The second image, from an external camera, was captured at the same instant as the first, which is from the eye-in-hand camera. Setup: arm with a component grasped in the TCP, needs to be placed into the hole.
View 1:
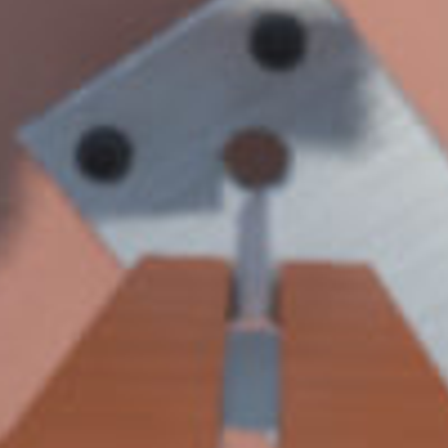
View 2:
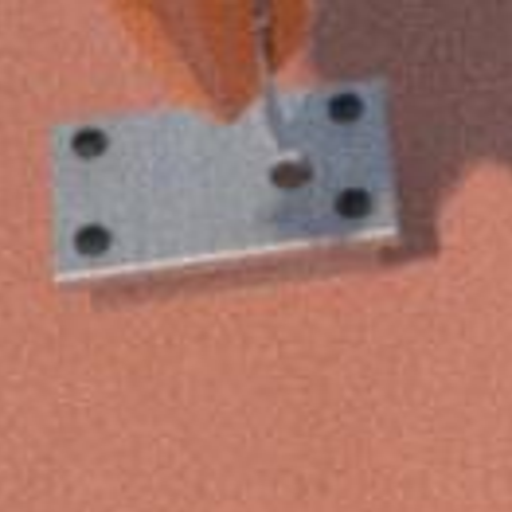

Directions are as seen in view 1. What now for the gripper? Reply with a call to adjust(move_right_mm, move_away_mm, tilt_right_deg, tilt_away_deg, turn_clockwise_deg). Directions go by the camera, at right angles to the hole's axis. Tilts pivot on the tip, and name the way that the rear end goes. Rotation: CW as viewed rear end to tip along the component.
adjust(-0.4, -0.6, 0, 0, 0)
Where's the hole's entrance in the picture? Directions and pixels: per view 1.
[254, 163]
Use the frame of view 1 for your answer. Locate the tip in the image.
[259, 187]
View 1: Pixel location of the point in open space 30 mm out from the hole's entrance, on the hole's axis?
[246, 370]
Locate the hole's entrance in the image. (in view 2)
[290, 170]
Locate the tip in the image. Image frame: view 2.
[280, 155]
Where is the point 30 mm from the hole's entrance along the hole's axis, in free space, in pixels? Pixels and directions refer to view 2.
[242, 8]
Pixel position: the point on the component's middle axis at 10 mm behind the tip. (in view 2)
[264, 102]
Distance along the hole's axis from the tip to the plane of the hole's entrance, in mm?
3.0 mm
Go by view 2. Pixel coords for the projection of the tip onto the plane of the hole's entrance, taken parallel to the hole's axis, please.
[284, 171]
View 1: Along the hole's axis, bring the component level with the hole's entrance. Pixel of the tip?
[259, 170]
